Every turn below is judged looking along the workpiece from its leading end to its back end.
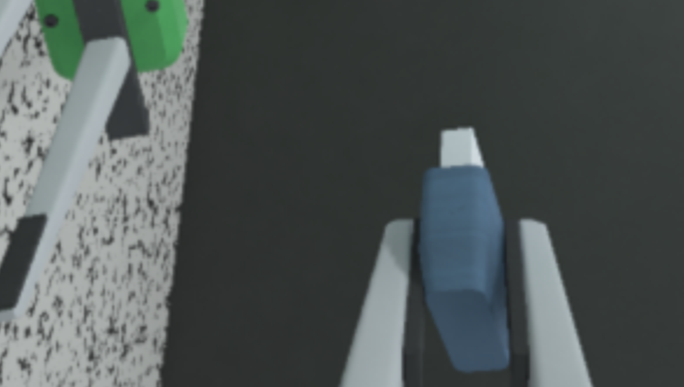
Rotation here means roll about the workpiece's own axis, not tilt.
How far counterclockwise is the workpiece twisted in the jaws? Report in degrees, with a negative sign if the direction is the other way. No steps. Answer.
-10.8

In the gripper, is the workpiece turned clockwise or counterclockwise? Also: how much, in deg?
10.8° clockwise
